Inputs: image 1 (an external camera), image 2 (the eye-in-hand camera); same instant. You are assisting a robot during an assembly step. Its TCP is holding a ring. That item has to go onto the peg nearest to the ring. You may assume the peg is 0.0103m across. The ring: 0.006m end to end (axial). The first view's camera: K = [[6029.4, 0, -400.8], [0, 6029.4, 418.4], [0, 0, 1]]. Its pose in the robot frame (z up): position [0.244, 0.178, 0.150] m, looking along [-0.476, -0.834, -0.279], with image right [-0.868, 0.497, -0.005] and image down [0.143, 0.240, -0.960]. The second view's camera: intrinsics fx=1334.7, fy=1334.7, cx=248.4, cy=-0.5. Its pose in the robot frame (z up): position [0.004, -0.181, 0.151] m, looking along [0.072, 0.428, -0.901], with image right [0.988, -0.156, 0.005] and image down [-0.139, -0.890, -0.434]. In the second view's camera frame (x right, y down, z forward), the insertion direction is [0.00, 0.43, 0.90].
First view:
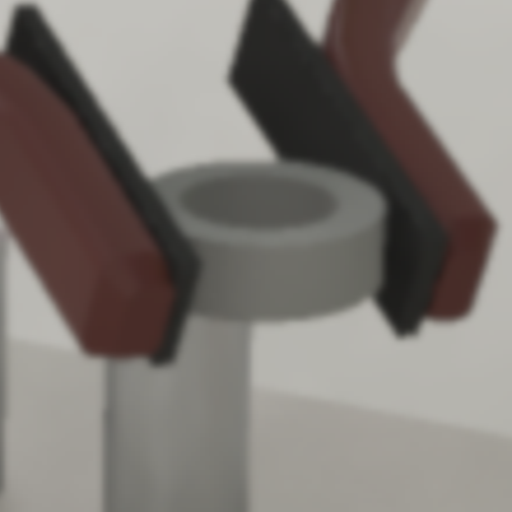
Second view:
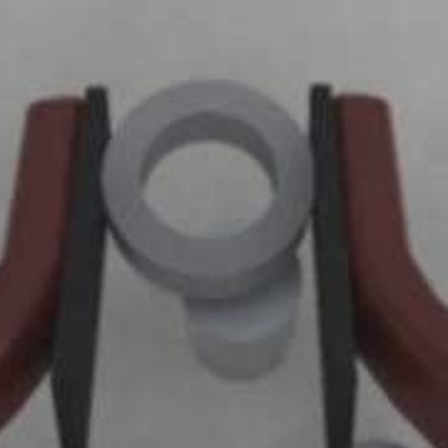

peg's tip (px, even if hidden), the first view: (179, 280)
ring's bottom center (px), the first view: (255, 279)
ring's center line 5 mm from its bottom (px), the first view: (258, 211)
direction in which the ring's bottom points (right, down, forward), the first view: [0.00, 0.93, 0.38]
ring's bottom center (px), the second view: (208, 201)
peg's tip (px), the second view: (240, 278)
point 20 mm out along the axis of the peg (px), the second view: (240, 206)
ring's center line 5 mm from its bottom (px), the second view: (209, 177)
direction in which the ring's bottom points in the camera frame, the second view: [-0.04, 0.52, 0.85]
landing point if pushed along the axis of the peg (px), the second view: (208, 206)
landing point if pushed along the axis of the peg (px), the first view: (255, 298)
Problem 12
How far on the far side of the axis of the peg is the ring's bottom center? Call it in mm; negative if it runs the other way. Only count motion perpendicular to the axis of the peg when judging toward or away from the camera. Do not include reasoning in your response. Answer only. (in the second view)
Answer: 6.3
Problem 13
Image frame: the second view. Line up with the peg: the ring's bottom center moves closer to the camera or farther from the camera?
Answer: closer
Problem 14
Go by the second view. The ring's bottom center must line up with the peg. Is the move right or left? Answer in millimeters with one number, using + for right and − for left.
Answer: 2.4
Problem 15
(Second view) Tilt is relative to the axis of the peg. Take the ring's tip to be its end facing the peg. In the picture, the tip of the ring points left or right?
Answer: left
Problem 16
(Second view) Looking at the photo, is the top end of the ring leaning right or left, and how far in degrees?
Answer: Right, 2°
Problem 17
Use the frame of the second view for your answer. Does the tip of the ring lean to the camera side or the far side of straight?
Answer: It leans to the camera side, by 6°.
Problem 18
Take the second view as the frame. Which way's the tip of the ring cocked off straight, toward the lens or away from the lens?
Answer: Toward
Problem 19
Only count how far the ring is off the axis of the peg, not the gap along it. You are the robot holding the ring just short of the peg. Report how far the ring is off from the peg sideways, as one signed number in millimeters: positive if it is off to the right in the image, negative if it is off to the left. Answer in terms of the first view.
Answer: +5.2 mm
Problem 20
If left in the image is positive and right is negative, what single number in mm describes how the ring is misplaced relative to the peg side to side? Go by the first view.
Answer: -5.2 mm
